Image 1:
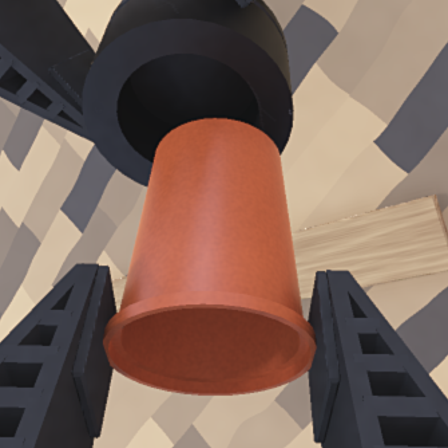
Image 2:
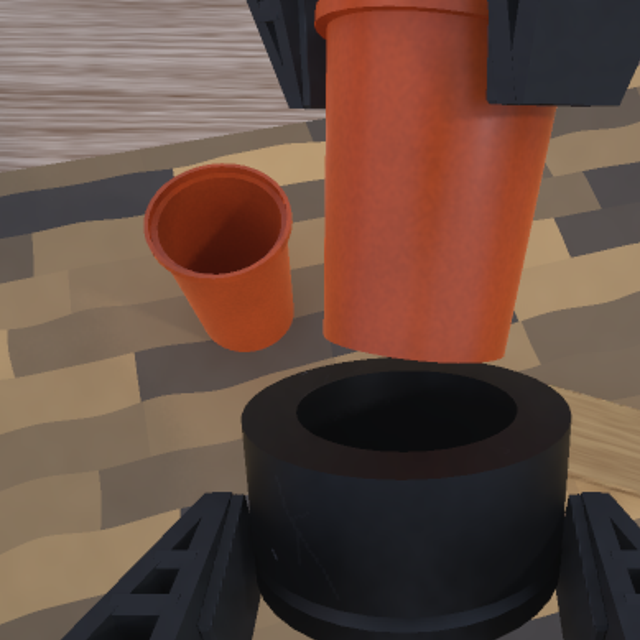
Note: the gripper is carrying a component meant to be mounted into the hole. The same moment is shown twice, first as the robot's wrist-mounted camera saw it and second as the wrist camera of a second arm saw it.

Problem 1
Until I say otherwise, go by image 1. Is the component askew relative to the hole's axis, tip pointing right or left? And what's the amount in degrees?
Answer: 1 deg left
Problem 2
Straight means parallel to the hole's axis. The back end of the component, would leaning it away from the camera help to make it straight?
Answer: No
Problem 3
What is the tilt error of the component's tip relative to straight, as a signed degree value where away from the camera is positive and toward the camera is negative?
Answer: -9°
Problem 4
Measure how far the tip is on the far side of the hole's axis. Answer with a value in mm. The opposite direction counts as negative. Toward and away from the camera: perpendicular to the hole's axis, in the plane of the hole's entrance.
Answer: 6.3
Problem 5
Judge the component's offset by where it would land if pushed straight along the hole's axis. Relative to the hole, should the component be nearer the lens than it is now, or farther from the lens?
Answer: Nearer
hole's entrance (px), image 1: [188, 117]
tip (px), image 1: [218, 164]
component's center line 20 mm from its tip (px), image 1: [214, 248]
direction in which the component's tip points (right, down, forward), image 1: [0.00, -0.76, 0.65]
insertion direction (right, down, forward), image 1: [0.01, -0.65, 0.76]
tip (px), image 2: [414, 343]
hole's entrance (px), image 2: [407, 405]
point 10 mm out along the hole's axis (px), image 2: [406, 330]
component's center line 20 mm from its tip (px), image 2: [431, 193]
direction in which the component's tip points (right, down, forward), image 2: [-0.11, 0.97, 0.23]
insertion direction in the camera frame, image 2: [0.00, 0.94, 0.35]
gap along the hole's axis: 5.7 mm
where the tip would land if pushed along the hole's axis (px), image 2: [414, 381]
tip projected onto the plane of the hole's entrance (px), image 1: [219, 146]
